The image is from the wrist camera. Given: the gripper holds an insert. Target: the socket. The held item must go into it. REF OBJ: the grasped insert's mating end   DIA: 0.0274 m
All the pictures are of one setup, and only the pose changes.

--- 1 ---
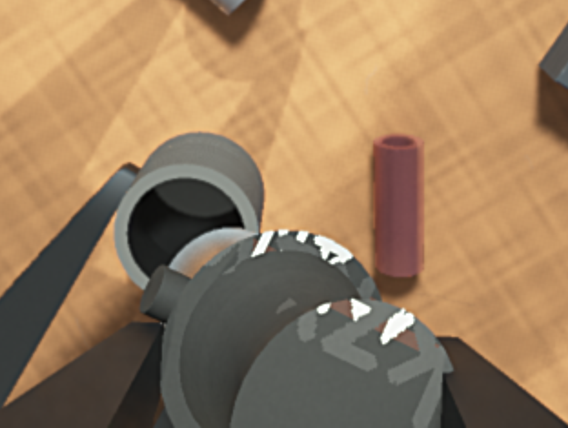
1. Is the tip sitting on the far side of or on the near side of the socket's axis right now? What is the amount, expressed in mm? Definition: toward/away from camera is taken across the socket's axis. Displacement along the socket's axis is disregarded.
Near side, 9 mm
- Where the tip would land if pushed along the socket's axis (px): (242, 214)

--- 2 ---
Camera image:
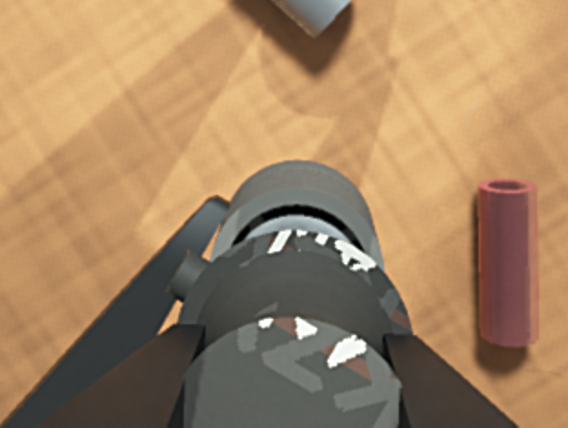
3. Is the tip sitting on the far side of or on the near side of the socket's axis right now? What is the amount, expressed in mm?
0 mm
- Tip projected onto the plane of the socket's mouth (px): (296, 276)

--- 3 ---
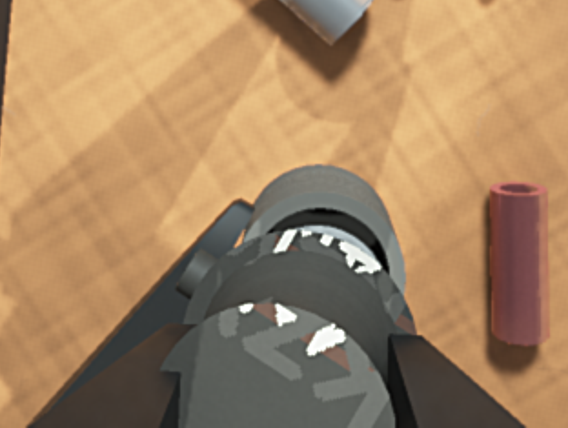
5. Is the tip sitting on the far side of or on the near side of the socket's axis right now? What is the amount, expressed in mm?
0 mm
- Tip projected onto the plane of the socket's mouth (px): (318, 275)

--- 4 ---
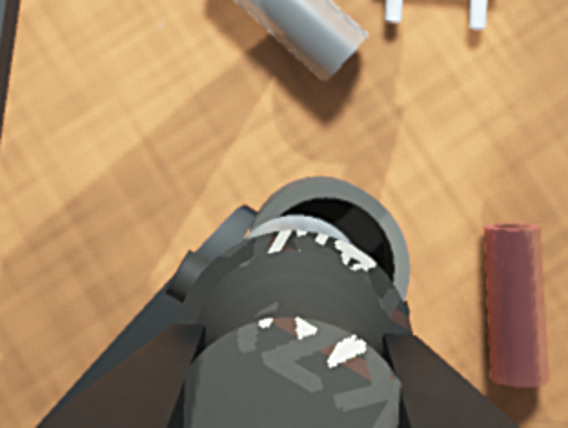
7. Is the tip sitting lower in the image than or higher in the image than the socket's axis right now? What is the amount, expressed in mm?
Lower, 1 mm
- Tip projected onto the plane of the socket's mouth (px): (295, 272)

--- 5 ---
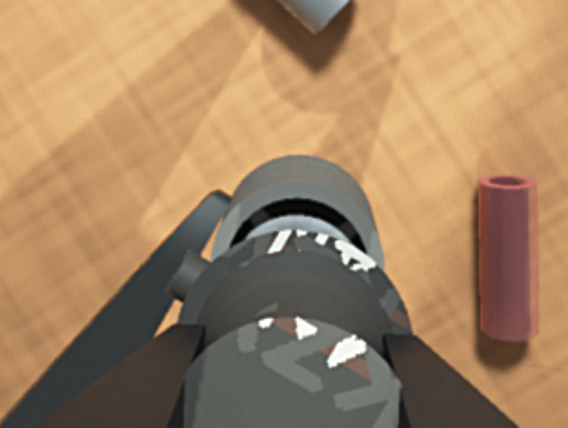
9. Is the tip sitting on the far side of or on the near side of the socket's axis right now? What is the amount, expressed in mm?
Far side, 1 mm
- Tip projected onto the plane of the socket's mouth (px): (296, 273)

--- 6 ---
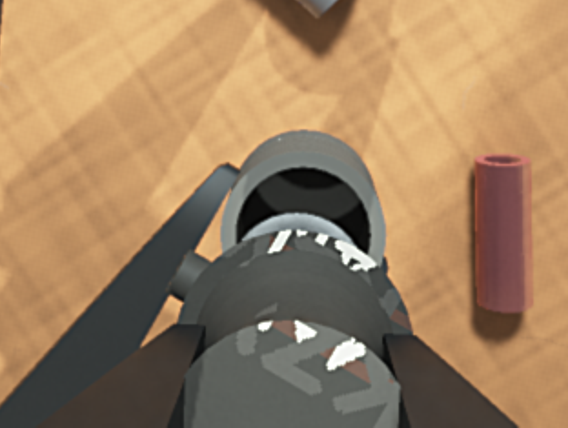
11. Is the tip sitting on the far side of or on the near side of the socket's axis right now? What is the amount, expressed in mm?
Far side, 5 mm
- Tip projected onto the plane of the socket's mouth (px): (297, 255)

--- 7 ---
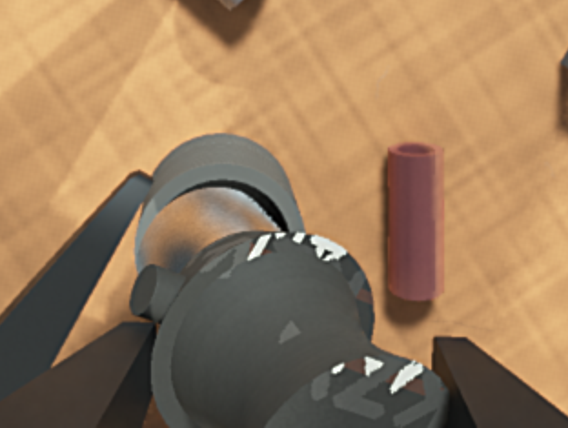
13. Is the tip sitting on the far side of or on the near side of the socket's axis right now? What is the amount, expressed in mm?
Near side, 4 mm
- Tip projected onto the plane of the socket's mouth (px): (203, 230)
